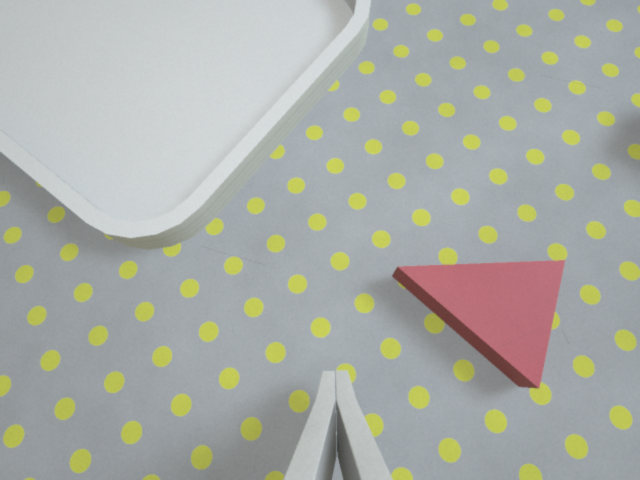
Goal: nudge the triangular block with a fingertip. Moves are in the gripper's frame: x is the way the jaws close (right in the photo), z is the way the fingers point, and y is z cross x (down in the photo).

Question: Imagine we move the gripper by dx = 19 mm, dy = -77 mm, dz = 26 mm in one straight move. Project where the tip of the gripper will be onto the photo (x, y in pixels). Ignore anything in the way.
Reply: (383, 168)

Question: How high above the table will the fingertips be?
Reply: 31 mm

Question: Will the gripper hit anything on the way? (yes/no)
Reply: no

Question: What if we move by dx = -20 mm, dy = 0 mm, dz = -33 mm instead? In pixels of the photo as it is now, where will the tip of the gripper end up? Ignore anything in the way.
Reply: (263, 473)

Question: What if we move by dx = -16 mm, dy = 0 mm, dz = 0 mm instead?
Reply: (290, 397)
